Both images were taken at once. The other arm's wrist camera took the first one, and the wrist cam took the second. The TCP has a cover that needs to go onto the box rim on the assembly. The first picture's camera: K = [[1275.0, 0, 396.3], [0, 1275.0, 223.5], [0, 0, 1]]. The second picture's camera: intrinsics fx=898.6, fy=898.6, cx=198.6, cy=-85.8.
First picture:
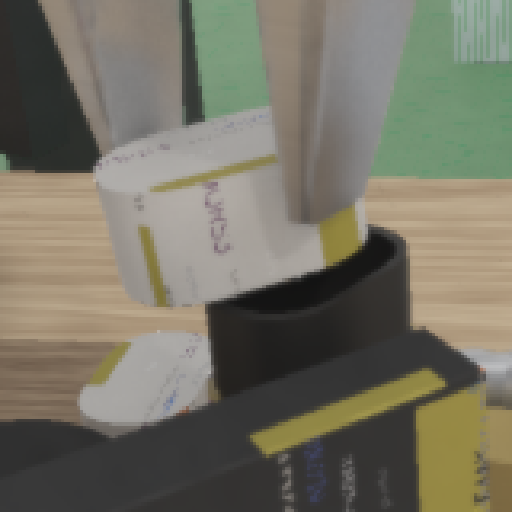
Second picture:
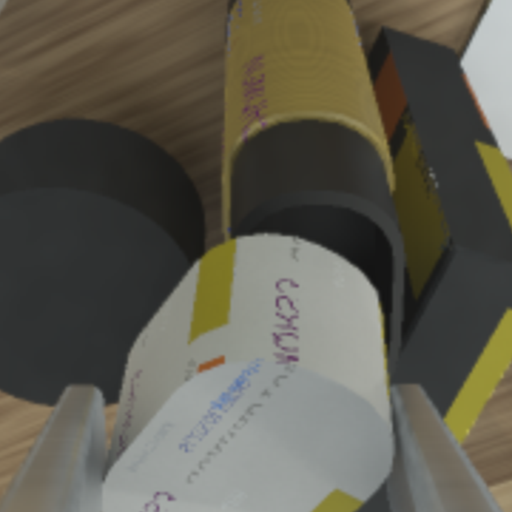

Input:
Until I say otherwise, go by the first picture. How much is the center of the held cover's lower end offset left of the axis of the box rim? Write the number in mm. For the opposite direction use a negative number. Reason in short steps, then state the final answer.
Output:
Leading end at (245,254), box rim at (308,267)
Gap along the axis ≈ 2.1 mm
Pushed straight on, it lands at (247,265)
Its miss has a component of 60.8 px left
Scale that way ≈ 5.81 px/mm
Offset = 60.8 / 5.81 = 10.5 mm
So: 10.5
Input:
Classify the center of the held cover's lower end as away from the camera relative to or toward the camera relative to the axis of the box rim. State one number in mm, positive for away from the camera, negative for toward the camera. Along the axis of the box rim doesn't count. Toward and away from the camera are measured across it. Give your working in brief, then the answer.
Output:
The first picture: leading end at (245,254), box rim at (308,267)
The second picture: leading end at (250,343), box rim at (315,304)
Let g be the gap along the axis, d the offset away from the first picture's camera, and s the offset to the right in the first picture
s ≈ -10.5 mm
In the first picture it looks 3.0 mm out along the axis: 0.9 g + 0.44 d + 0.01 s = 3.0
In the second picture it looks 4.5 mm out along the axis: 0.68 g - 0.57 d - 0.45 s = 4.5
Solving: g = 2.1 mm, d = 2.8 mm
So: 2.8
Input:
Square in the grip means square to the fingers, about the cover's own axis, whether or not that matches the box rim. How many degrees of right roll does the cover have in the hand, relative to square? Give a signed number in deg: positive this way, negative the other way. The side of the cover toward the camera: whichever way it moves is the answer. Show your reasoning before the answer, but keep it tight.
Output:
Across its leading end, its midline runs from (124,290) to (361,220)
Square in the fingers, that would run from (155,311) to (324,204)
So it's rolled about 31° left
So: -31
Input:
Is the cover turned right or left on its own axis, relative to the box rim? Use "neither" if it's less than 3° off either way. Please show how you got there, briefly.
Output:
Across its leading end, its midline runs from (124,290) to (361,220)
Matched to the box rim, that would run from (156,311) to (324,204)
So it's rolled about 31° left
So: left
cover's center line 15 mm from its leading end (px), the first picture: (229,175)
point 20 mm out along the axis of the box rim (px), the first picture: (299,158)
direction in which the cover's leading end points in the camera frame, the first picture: [0.14, 0.90, 0.42]
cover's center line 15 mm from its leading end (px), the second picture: (243,439)
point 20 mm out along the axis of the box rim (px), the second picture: (328,424)
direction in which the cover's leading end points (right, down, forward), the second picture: [0.11, -0.39, 0.91]
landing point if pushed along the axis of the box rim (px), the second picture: (250,332)
